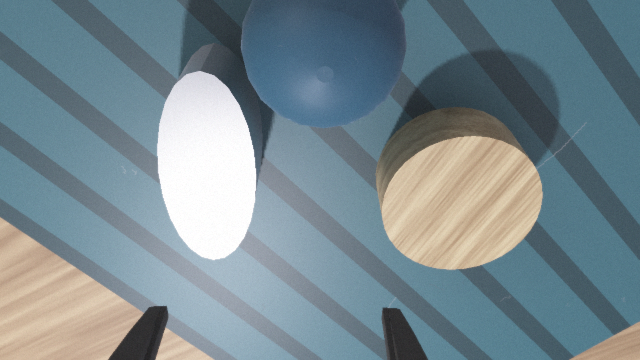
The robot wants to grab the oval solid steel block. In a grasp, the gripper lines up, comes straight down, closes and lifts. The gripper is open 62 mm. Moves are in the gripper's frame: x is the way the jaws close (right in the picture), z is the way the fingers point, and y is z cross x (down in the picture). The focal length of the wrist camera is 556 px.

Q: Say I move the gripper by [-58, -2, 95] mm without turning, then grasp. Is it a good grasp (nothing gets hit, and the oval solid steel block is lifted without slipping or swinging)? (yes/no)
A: no

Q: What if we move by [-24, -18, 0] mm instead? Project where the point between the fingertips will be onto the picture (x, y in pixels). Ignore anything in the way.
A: [185, 262]
